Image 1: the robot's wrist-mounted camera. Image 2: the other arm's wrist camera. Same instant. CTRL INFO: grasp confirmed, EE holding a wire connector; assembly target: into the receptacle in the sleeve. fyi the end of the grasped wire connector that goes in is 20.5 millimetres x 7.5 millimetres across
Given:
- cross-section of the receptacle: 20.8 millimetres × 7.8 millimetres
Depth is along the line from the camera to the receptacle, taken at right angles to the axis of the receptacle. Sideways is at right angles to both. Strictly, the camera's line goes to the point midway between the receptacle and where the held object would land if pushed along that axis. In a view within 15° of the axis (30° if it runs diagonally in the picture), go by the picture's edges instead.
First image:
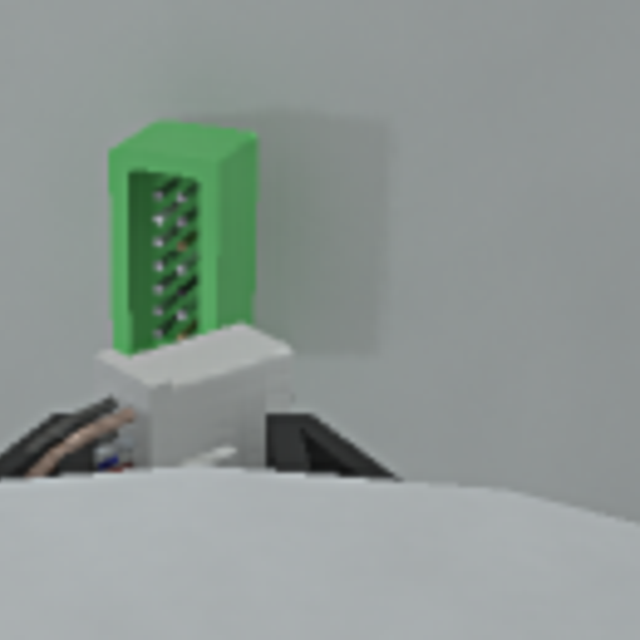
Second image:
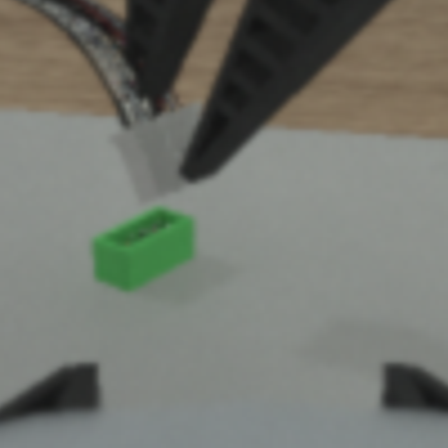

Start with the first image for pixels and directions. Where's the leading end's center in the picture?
(264, 438)

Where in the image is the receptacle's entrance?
(163, 273)

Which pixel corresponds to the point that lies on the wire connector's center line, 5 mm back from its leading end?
(221, 453)

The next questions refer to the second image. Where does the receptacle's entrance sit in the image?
(143, 228)

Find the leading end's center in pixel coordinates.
(181, 187)

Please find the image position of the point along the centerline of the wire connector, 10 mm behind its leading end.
(164, 143)

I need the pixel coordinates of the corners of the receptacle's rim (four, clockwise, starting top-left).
(102, 238), (160, 210), (184, 218), (126, 247)

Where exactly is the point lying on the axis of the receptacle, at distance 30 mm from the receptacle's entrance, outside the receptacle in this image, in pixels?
(139, 105)

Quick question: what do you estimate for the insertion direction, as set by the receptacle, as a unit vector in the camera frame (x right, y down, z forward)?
[-0.01, 0.83, 0.56]

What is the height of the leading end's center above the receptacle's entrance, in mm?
17 mm

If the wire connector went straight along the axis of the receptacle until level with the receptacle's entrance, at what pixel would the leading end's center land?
(182, 258)

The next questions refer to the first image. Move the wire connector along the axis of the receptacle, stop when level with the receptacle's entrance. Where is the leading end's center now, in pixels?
(327, 364)

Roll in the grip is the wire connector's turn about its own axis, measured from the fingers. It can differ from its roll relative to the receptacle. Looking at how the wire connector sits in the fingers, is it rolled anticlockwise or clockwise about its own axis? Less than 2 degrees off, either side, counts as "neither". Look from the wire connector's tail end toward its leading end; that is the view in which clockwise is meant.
neither

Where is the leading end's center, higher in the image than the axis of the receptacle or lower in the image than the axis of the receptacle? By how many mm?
lower, 18 mm

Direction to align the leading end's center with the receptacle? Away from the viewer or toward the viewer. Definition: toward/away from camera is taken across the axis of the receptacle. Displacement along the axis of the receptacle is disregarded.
away

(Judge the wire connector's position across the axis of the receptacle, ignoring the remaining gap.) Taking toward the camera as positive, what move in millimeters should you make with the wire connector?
-6 mm

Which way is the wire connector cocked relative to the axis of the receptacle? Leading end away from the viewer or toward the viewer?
toward

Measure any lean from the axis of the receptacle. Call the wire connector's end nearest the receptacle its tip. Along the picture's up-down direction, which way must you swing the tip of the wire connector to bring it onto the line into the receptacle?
Upward

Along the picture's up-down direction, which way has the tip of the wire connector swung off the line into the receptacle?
Downward

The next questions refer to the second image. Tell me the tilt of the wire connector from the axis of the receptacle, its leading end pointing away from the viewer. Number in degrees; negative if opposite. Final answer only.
-20
